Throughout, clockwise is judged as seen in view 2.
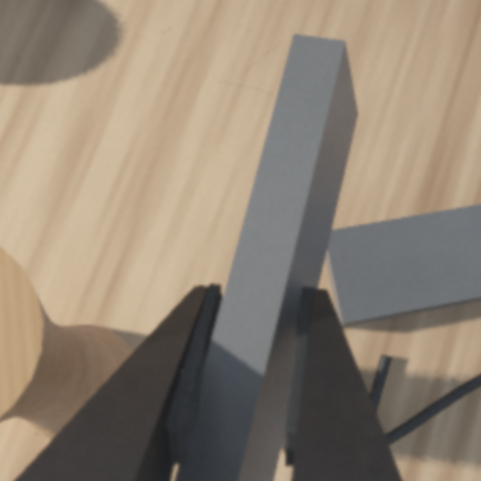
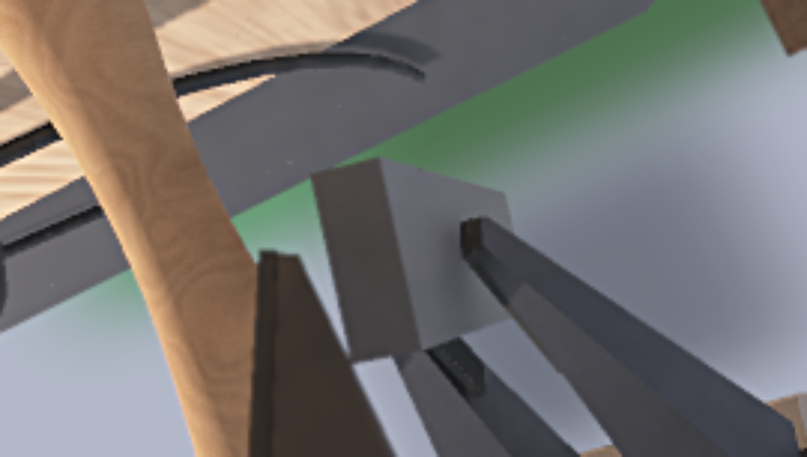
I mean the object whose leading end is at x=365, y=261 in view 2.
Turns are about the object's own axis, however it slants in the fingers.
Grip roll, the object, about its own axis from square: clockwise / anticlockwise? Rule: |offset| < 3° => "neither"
clockwise
